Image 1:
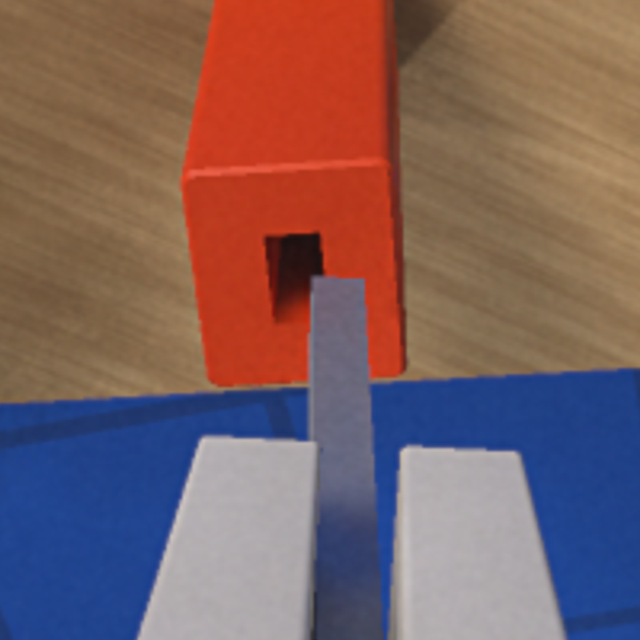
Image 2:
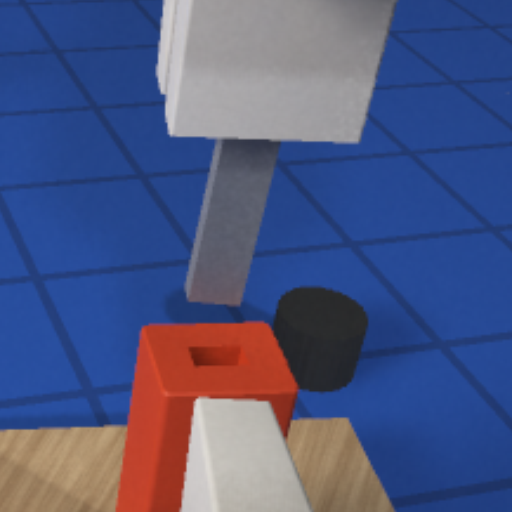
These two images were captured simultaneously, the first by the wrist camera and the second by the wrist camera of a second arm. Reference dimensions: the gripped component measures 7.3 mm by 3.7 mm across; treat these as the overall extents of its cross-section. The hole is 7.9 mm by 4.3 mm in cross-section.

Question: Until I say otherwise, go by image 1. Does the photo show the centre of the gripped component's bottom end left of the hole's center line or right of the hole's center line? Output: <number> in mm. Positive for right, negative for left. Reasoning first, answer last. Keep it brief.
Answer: Leading end at (335, 320), hole at (296, 279)
Gap along the axis ≈ 8.1 mm
Pushed straight in, it lands at (337, 262)
Its miss has a component of 39.9 px right
Scale that way ≈ 13.3 px/mm
Offset = 39.9 / 13.3 = 3.0 mm
So: 3.0

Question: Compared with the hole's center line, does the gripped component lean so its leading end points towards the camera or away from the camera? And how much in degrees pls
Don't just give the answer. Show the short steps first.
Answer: Leading end at (335, 320)
30 mm back along its center line: (345, 624)
If it were straight, that would be at (327, 605)
The difference has a component of 19.6 px away from the camera
At about 13.42 px/mm, that's 19.6 / 13.42 = 1.5 mm
Its back end leans asin(1.5 / 30) = 3° that way, so its leading end points towards the camera
So: towards, 3°

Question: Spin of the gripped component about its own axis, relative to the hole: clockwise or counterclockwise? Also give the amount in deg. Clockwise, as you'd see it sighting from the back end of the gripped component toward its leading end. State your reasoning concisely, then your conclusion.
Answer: Across its leading end, its midline runs from (310, 319) to (361, 320)
Matched to the hole, that would run from (310, 322) to (361, 318)
So it's rolled about 7° clockwise
So: clockwise, 7°

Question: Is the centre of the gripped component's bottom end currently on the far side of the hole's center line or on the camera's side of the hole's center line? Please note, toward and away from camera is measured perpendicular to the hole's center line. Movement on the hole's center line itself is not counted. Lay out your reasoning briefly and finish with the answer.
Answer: Image 1: leading end at (335, 320), hole at (296, 279)
Image 2: leading end at (212, 296), hole at (218, 355)
Let g be the gap along the axis, d the offset away from image 1's camera, and s the offset to the right in image 1
s ≈ 3.0 mm
In image 1 it looks 2.7 mm out along the axis: 0.52 g + 0.85 d - 0.02 s = 2.7
In image 2 it looks 7.9 mm out along the axis: 0.79 g + 0.15 d + 0.59 s = 7.9
Solving: g = 8.1 mm, d = -1.7 mm
So: camera's side

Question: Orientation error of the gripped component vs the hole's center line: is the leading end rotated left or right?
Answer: left
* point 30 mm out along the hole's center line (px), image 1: (280, 534)
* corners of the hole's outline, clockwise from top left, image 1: (263, 235), (320, 232), (329, 321), (273, 325)
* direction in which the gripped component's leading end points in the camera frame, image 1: [-0.01, -0.53, 0.85]
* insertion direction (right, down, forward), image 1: [0.02, -0.49, 0.87]
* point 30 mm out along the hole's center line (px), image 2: (254, 170)
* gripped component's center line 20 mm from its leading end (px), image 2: (241, 169)
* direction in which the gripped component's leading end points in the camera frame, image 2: [-0.11, 0.85, 0.52]
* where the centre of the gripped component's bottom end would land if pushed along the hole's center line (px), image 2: (204, 342)

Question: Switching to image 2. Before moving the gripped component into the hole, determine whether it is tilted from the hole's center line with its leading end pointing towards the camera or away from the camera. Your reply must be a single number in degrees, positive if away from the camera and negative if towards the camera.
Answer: -3
